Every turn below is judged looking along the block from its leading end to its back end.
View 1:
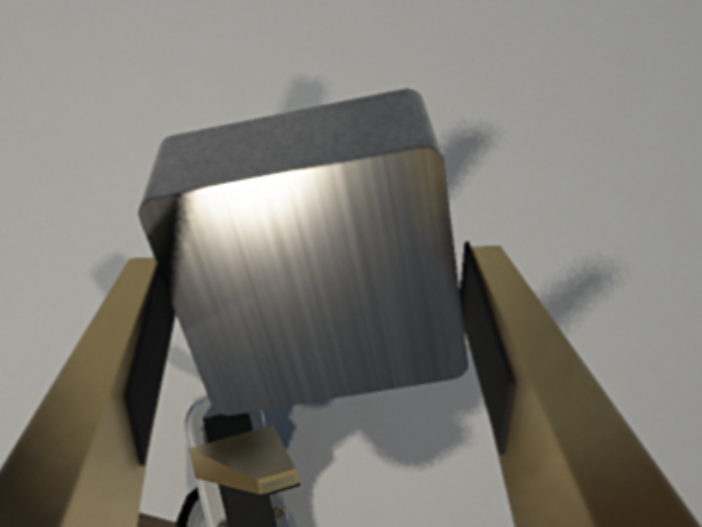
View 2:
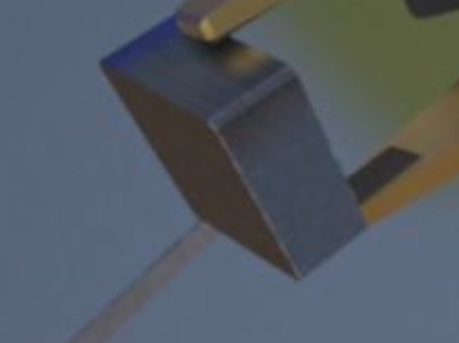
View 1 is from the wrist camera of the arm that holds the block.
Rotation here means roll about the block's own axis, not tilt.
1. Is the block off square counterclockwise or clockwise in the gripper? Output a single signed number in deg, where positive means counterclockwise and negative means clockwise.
-10
